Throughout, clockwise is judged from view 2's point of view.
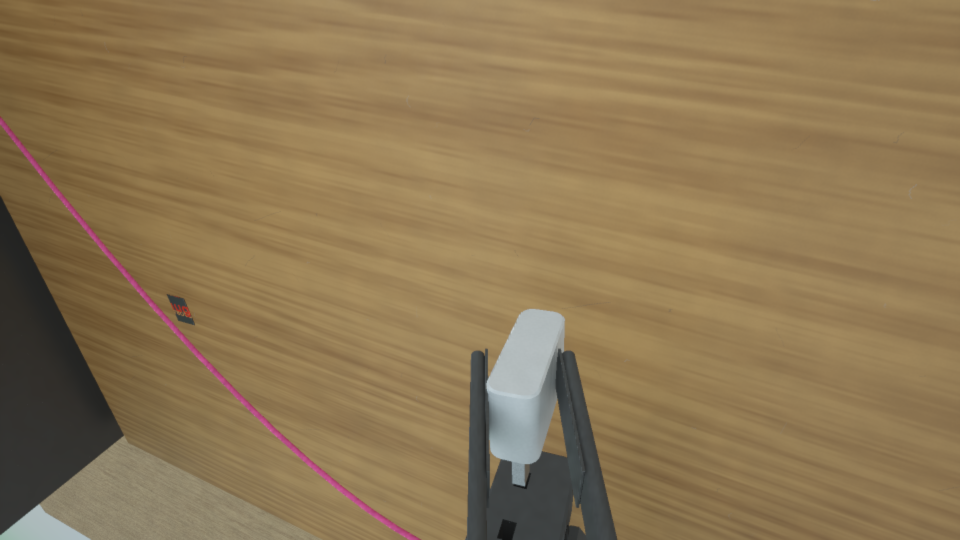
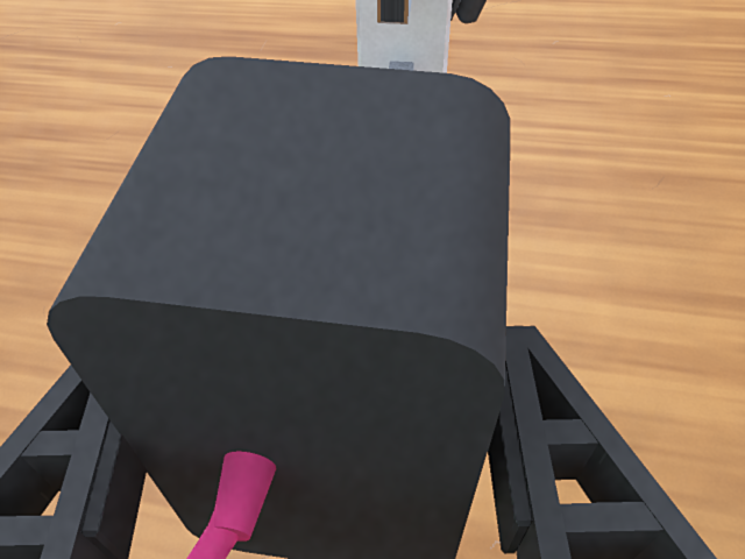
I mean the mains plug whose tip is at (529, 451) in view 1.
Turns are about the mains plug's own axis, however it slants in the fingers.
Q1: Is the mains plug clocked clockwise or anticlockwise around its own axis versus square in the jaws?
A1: Anticlockwise
